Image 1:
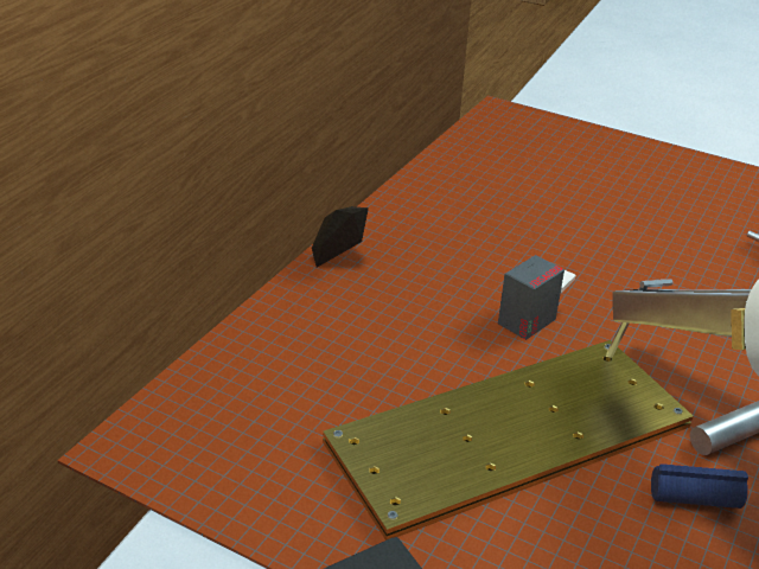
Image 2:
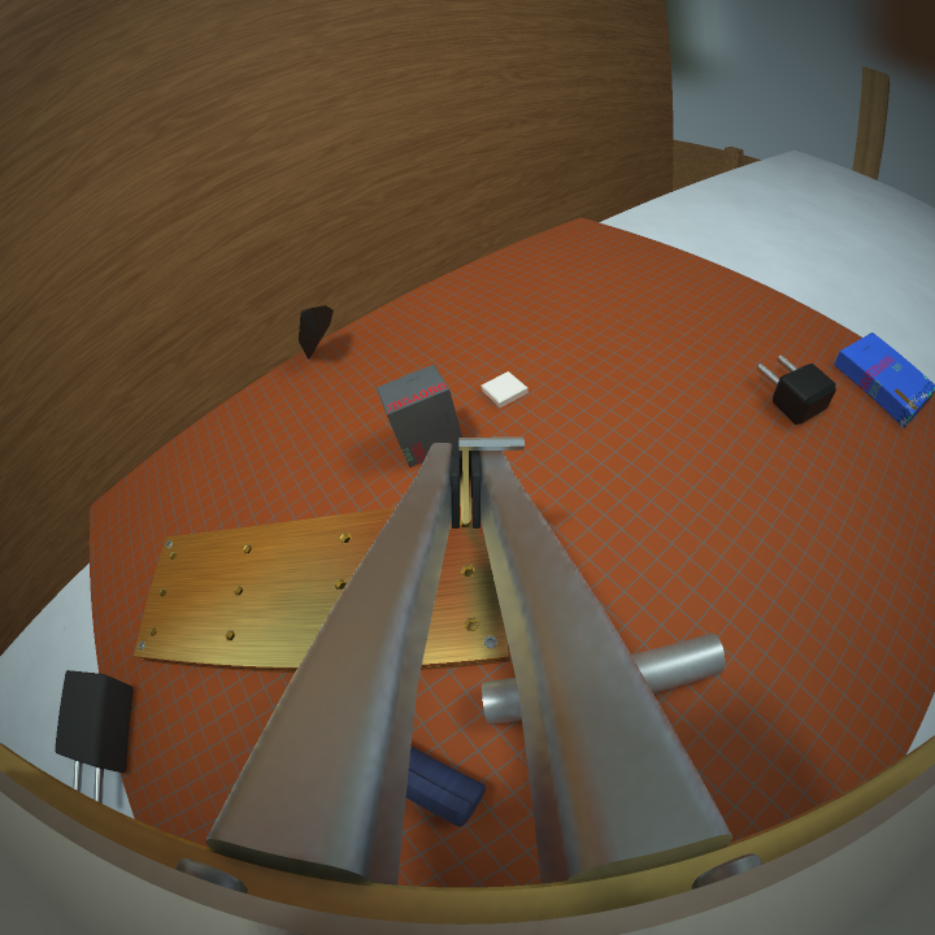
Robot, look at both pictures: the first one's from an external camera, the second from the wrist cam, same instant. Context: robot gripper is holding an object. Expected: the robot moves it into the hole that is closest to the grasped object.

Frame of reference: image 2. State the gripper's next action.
Swing the object's top 8 deg left and 8 deg away from the camera, pivoting on its tip. Turn it 3 deg counterclockwise, as seen from its top. Move the object 1 mm left. Then push it straight in.
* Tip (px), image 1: (609,355)
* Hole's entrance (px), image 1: (607,358)
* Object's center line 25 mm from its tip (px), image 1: (627,320)
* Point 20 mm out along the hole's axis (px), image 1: (614,329)
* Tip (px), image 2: (466,520)
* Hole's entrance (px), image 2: (464,522)
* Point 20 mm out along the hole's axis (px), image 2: (454,493)
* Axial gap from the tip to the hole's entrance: 2 mm
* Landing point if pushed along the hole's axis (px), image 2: (466,522)
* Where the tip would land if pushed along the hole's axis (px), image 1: (608,358)
